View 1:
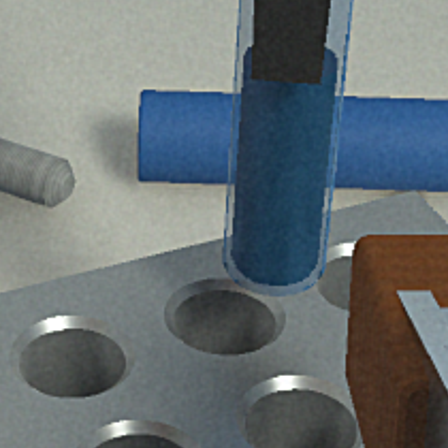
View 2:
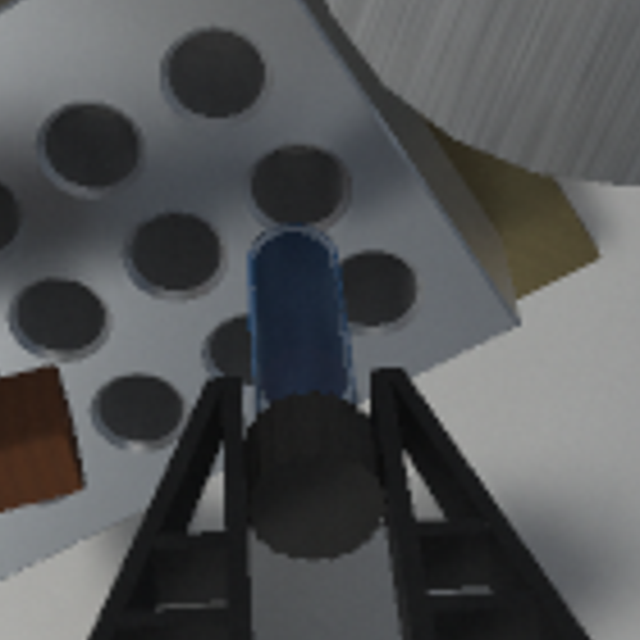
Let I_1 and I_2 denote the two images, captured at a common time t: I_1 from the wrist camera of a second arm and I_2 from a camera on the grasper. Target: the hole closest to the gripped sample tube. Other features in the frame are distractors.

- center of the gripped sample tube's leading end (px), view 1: [273, 269]
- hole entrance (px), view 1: [224, 315]
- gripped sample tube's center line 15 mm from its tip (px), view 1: [283, 149]
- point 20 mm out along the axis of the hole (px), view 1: [234, 166]
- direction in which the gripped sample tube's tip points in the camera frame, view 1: [-0.02, 0.84, 0.55]
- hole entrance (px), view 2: [297, 190]
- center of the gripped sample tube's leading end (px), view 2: [292, 257]
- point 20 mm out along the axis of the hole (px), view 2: [300, 278]
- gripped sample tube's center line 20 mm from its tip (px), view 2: [301, 353]
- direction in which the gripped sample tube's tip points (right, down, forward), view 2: [-0.04, -0.53, 0.85]
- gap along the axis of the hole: 7.7 mm
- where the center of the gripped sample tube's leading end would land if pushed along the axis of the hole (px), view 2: [291, 225]
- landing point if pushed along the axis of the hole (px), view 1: [268, 324]
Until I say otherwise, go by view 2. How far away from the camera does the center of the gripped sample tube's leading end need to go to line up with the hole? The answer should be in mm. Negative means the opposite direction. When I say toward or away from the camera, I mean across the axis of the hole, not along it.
-5.0
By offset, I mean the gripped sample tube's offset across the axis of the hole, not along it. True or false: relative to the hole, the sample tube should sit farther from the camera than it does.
False
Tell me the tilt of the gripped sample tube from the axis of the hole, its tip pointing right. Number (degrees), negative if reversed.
-2.4
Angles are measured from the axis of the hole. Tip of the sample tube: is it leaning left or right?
Left.
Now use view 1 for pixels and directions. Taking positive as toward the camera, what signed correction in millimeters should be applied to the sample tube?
-1.0 mm
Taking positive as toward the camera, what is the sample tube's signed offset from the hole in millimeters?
+1.0 mm
